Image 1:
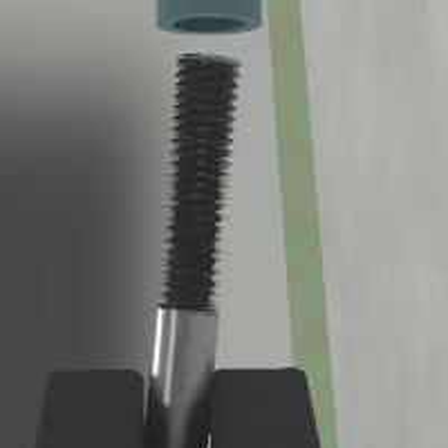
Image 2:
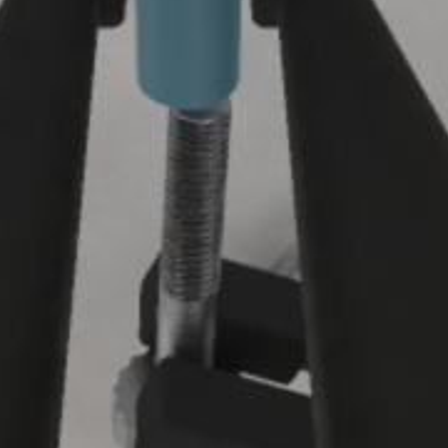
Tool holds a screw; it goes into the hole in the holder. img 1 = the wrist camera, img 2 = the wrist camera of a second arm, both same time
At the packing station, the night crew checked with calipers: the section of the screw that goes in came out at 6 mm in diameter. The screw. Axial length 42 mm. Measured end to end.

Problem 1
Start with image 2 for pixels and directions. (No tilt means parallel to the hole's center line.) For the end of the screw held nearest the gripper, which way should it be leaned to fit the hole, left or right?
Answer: right
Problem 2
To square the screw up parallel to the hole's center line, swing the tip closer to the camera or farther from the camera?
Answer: Closer
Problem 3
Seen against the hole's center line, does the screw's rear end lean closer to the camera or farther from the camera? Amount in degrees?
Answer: Closer, 6 deg
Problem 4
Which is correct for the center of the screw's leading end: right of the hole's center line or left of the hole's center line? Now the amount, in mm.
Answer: Right, 1 mm
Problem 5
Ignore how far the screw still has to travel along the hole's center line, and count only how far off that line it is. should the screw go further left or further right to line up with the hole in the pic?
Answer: further left
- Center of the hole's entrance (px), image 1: (208, 24)
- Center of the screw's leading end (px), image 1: (209, 59)
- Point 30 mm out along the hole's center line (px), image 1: (212, 364)
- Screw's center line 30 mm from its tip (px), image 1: (179, 397)
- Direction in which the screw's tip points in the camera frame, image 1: [0.09, -0.99, -0.12]
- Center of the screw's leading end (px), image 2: (200, 100)
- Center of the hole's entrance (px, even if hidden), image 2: (188, 74)
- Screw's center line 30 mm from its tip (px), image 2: (185, 341)
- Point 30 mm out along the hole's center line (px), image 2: (187, 298)
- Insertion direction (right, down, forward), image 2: [0.01, -0.82, -0.57]
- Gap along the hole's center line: 3 mm
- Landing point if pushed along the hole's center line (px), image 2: (201, 74)
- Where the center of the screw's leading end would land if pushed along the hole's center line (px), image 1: (208, 22)
